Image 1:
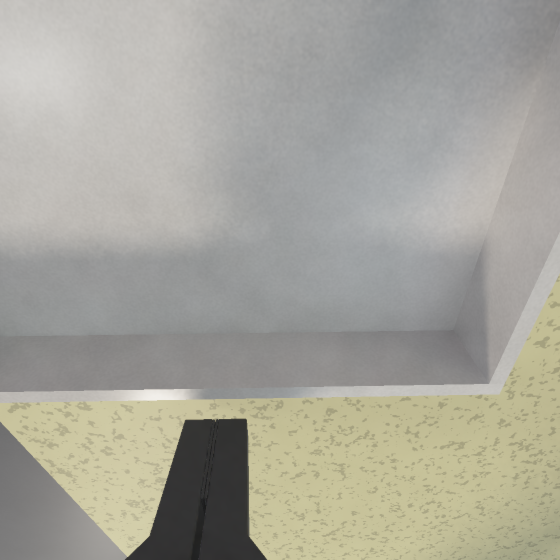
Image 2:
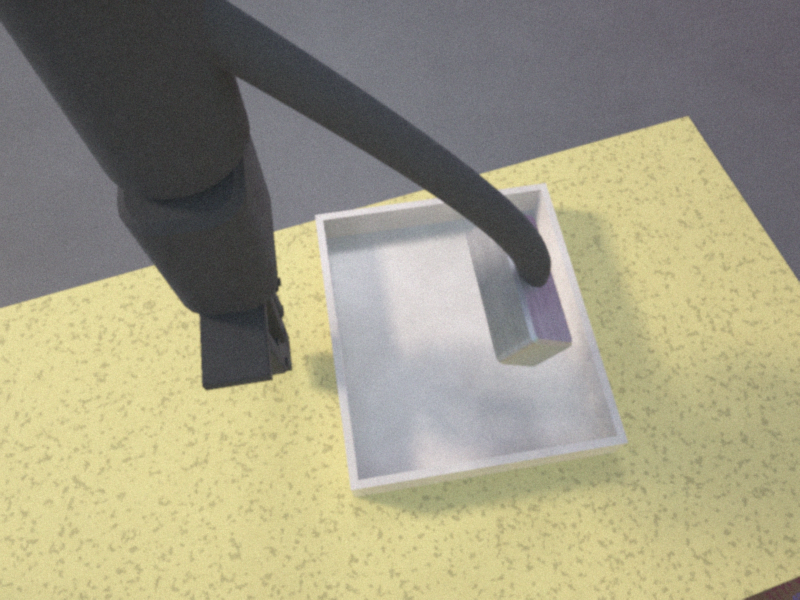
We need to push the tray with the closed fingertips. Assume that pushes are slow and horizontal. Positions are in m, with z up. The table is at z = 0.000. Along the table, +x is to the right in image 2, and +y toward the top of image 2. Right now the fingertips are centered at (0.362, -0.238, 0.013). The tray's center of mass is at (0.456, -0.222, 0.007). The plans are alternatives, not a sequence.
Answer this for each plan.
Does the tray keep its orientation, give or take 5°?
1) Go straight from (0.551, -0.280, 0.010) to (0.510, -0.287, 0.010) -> No
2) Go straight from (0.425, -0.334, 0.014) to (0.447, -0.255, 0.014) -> Yes
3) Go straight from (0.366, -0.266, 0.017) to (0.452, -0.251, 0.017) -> No
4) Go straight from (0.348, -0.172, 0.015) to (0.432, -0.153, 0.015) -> No
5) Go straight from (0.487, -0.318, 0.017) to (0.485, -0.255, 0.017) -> No
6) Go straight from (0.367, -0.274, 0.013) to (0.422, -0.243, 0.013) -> Yes
